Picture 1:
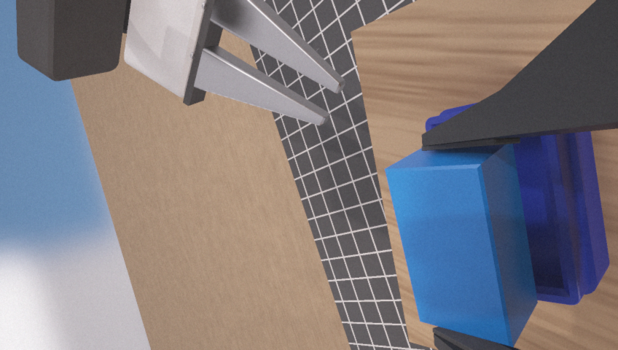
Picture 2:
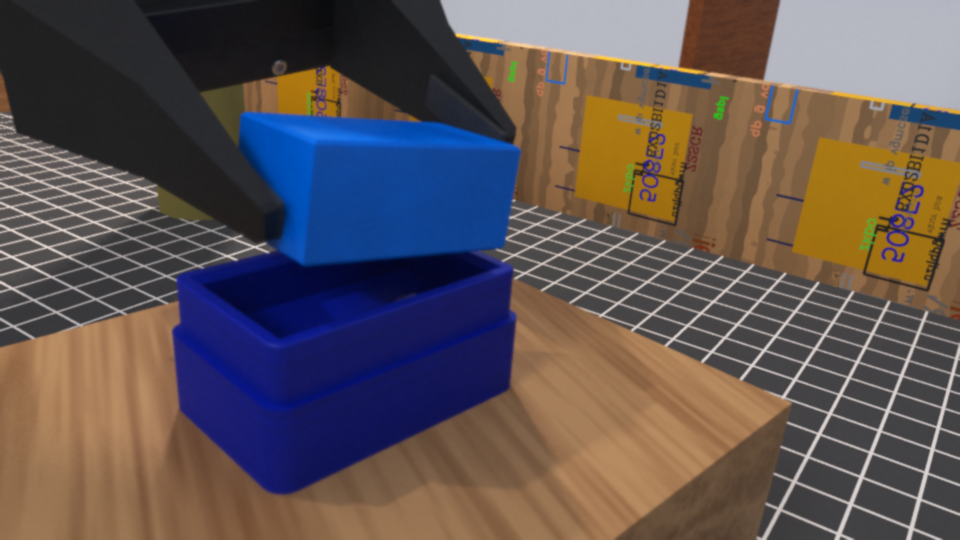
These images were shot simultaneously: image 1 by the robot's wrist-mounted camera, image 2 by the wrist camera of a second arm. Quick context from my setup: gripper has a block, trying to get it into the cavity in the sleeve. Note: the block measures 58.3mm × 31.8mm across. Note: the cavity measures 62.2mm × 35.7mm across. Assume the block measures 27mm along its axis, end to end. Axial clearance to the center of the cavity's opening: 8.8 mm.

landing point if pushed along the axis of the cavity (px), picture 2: (374, 271)
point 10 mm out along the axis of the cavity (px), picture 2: (353, 233)
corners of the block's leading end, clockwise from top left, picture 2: (238, 226), (426, 217), (499, 249), (304, 266)
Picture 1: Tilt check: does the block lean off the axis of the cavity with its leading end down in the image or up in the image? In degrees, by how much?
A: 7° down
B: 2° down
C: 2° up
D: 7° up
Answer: D
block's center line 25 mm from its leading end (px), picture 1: (447, 253)
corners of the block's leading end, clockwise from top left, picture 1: (425, 149), (510, 141), (535, 298), (453, 283)
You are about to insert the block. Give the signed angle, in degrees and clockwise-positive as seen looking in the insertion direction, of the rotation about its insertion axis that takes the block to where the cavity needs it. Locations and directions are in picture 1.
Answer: -3°
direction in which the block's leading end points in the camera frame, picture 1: [0.68, -0.33, 0.66]
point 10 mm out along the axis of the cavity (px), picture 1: (483, 210)
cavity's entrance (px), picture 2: (353, 271)
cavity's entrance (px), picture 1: (494, 203)
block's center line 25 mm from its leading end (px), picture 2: (387, 136)
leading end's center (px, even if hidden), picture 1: (478, 221)
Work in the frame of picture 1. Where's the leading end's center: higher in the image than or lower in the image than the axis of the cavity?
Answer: lower
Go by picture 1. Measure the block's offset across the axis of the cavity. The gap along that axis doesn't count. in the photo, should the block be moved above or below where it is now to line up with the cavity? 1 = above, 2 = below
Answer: 1
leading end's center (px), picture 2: (374, 238)
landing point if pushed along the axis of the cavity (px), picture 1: (488, 214)
